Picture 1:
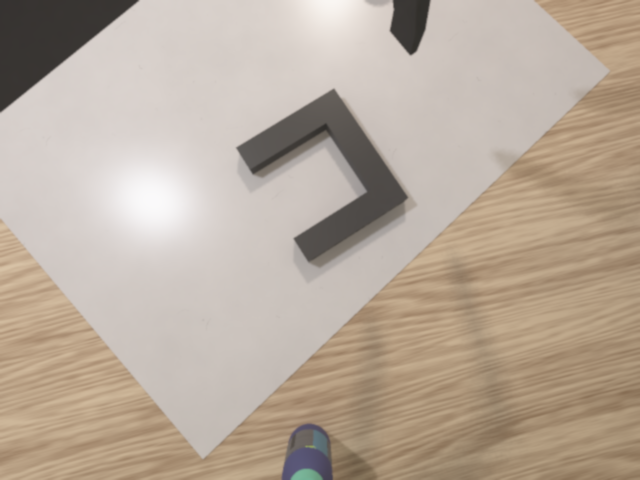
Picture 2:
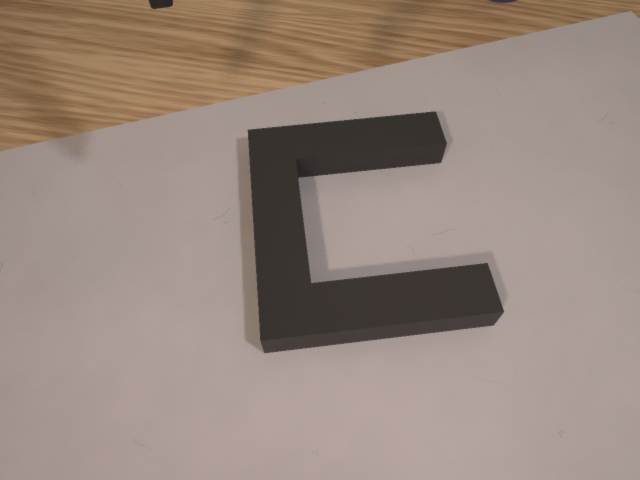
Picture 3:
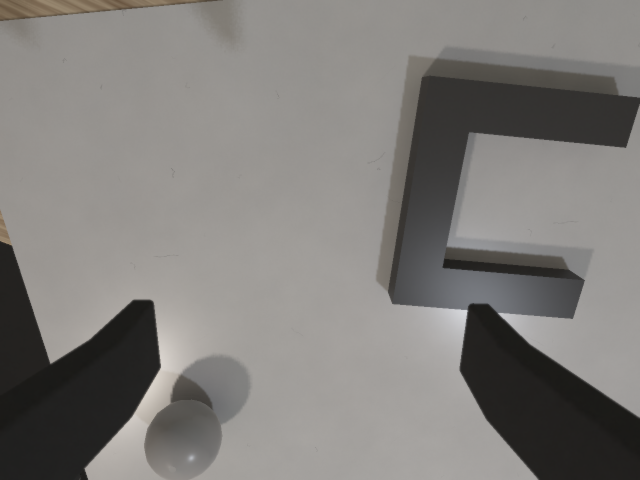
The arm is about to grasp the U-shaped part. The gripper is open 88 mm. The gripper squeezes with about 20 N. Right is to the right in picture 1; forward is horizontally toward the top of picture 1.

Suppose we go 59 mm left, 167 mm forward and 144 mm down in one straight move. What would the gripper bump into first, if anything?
The ball
